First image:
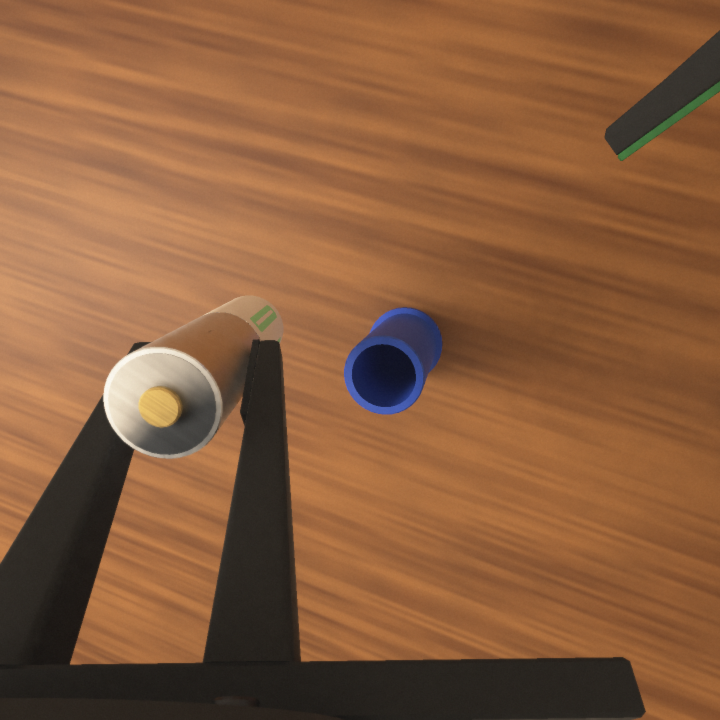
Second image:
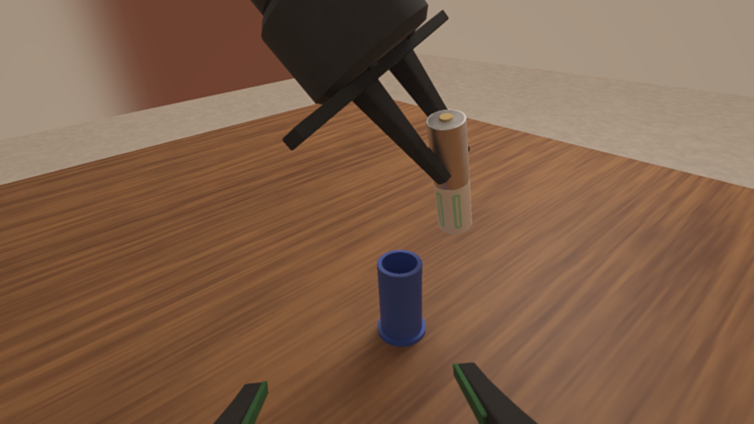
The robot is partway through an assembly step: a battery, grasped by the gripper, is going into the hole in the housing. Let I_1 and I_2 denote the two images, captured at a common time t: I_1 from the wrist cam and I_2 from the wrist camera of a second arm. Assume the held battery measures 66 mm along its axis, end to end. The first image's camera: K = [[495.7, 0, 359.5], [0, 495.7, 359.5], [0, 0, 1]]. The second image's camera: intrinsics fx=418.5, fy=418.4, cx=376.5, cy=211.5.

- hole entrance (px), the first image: (383, 376)
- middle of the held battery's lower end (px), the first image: (251, 327)
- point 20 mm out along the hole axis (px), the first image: (369, 397)
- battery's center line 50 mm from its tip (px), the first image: (193, 377)
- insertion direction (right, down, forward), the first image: [0.22, -0.23, 0.95]
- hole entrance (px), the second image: (399, 262)
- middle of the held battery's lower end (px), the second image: (455, 223)
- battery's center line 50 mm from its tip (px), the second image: (448, 146)
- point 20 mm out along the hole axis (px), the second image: (398, 230)
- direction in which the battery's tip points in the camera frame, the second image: [0.18, 0.75, 0.64]
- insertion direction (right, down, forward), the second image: [0.05, 0.87, 0.50]
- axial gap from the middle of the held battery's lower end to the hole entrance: 8.8 mm
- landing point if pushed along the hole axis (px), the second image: (454, 236)
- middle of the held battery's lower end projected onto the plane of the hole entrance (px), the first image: (263, 322)
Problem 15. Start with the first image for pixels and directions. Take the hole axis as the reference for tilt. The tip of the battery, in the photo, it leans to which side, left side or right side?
left
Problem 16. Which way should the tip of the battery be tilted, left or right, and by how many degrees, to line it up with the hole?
Right, 13 degrees
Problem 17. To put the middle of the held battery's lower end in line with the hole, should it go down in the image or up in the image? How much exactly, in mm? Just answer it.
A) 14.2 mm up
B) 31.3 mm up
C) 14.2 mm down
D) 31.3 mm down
C
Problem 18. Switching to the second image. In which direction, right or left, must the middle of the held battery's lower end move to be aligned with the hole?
left
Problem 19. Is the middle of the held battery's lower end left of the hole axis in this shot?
no
